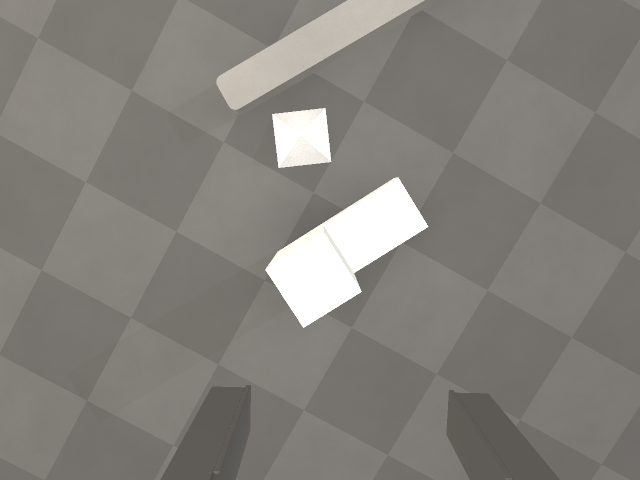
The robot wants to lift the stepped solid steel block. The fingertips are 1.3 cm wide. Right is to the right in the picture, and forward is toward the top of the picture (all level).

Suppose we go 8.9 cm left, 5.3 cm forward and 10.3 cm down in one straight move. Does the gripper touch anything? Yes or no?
No
